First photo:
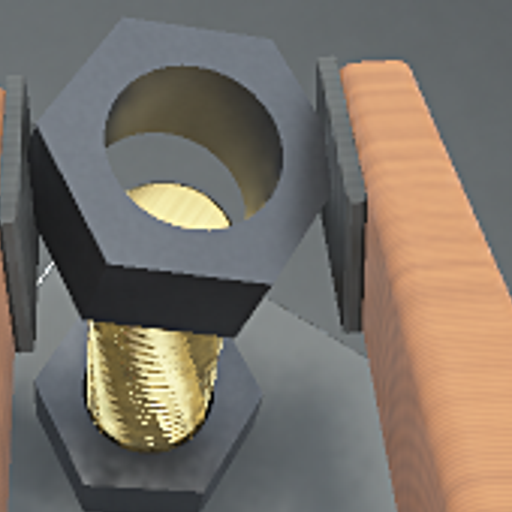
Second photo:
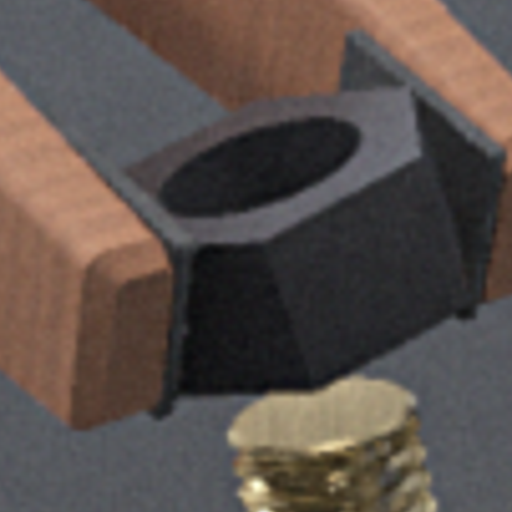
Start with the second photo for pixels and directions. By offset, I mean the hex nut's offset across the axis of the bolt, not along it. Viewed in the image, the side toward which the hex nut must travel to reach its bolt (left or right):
Left

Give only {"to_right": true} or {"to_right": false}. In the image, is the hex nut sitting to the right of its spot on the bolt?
{"to_right": true}

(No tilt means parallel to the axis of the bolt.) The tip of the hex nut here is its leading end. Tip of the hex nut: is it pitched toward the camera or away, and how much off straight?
Away, 5°

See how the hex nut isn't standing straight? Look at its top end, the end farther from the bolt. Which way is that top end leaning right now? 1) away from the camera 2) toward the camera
2

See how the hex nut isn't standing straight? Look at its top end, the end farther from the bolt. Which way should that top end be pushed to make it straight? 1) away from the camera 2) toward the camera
1

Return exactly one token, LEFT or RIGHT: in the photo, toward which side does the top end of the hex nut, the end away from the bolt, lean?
LEFT

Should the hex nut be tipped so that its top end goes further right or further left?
right

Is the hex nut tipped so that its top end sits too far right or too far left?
left
